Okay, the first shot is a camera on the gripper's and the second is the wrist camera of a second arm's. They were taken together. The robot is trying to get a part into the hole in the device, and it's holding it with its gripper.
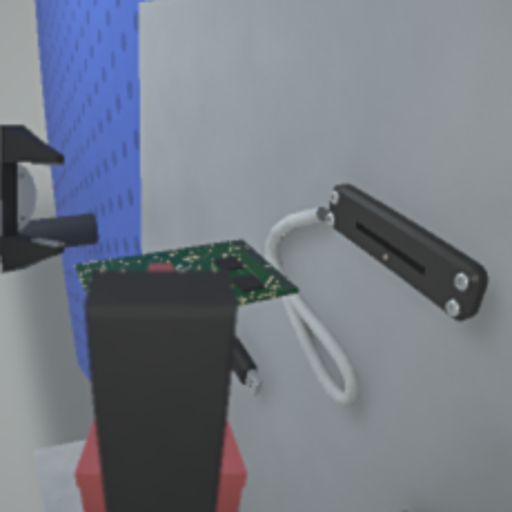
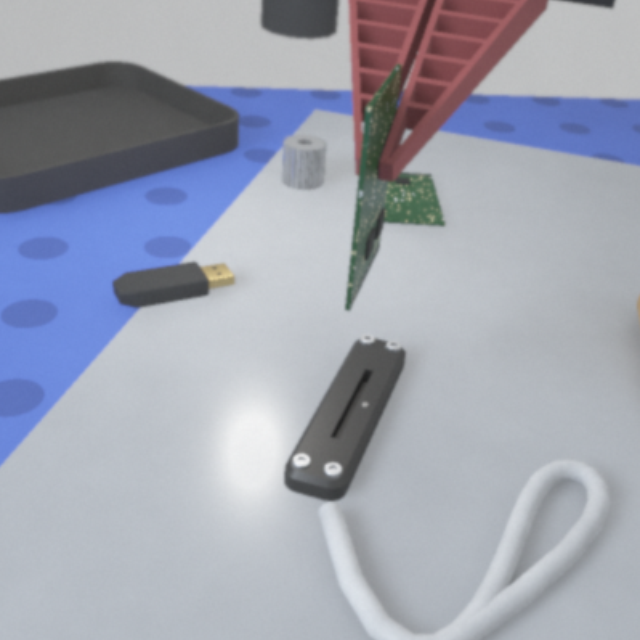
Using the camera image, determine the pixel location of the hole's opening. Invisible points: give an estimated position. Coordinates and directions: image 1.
(388, 246)
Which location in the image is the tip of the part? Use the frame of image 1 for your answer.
(268, 263)
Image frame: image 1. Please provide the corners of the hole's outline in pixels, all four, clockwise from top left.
(356, 220), (425, 268), (423, 275), (355, 227)
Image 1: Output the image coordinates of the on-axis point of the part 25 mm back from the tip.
(199, 275)
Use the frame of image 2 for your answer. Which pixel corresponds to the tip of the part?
(363, 278)
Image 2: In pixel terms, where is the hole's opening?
(352, 402)
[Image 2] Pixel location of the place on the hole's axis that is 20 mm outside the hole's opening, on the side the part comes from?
(358, 354)
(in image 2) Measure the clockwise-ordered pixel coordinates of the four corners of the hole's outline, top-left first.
(365, 368), (373, 370), (338, 439), (330, 437)
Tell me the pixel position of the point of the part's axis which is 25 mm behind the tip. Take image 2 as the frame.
(371, 205)
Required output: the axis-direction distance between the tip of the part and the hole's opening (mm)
51.2 mm
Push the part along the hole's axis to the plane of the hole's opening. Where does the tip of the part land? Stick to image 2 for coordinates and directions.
(349, 409)
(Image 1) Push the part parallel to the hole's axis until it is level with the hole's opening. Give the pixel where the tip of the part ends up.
(381, 241)
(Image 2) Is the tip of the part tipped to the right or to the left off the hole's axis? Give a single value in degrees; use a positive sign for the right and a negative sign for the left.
0
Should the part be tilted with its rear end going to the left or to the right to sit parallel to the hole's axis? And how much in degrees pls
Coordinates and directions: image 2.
0°
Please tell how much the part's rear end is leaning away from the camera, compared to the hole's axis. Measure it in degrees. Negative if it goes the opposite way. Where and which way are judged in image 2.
-1
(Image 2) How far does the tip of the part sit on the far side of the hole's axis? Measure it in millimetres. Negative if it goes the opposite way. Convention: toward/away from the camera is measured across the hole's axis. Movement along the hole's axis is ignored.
-3.9
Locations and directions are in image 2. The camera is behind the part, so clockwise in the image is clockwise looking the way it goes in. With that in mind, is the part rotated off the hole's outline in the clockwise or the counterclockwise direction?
It's rotated off in the counterclockwise direction.
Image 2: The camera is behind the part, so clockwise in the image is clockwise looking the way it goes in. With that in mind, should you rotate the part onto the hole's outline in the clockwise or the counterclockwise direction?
Rotate it in the clockwise direction.
